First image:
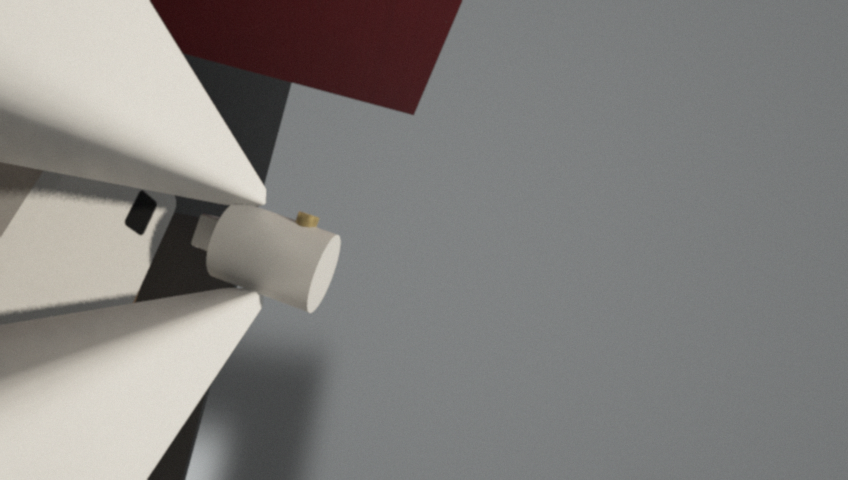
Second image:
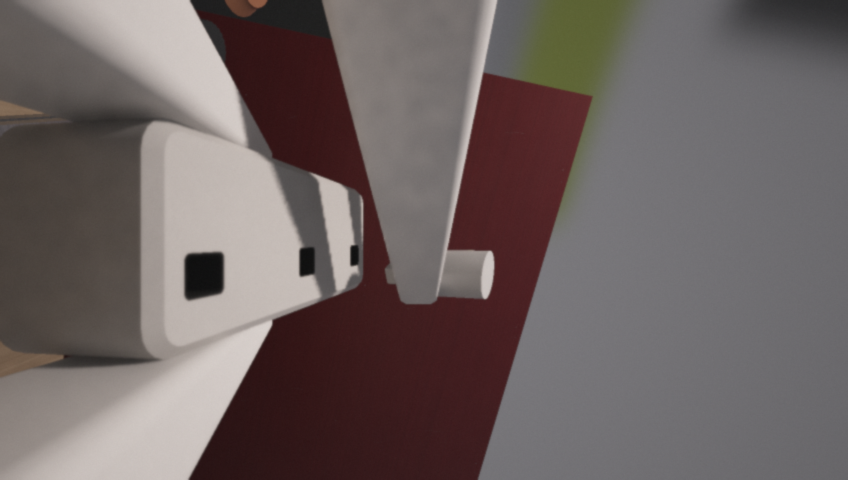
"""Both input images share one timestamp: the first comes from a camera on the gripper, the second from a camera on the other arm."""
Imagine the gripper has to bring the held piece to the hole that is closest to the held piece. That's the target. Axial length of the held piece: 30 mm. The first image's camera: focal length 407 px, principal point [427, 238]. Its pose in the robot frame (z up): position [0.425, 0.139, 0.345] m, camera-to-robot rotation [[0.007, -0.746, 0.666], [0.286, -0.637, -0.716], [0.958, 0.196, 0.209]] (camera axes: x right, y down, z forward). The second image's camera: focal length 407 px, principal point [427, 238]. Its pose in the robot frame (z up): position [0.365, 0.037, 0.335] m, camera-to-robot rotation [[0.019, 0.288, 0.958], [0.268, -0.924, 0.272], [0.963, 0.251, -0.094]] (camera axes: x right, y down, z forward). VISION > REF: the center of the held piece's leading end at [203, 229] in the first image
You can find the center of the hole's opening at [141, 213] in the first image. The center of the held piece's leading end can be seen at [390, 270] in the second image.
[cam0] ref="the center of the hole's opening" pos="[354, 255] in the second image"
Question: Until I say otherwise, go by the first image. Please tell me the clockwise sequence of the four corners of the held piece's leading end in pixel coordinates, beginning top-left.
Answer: [201, 213], [215, 215], [205, 245], [190, 245]

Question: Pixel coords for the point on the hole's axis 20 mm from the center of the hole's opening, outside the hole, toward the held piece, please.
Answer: [230, 224]

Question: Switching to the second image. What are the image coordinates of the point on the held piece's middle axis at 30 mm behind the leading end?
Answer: [487, 274]

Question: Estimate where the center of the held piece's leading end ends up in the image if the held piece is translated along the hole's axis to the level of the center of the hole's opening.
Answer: [354, 270]

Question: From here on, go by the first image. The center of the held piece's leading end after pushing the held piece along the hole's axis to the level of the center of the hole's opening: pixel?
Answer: [153, 223]

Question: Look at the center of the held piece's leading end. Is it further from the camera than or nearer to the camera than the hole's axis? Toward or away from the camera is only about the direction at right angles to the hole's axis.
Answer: Further

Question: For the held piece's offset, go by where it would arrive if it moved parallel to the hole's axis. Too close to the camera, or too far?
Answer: Too far.

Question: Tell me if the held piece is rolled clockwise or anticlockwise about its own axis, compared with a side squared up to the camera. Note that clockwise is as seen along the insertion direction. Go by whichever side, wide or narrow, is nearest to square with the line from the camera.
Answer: Anticlockwise

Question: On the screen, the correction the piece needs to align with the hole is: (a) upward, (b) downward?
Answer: (a) upward

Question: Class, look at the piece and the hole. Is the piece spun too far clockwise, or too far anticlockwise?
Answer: anticlockwise

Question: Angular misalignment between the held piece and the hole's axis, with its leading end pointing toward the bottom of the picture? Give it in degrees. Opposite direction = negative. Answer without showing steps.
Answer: -11

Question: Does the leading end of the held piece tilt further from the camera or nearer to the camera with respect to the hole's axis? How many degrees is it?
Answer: Further, 5°

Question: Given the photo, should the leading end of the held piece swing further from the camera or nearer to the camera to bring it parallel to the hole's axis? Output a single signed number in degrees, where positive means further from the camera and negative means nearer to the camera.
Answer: -5
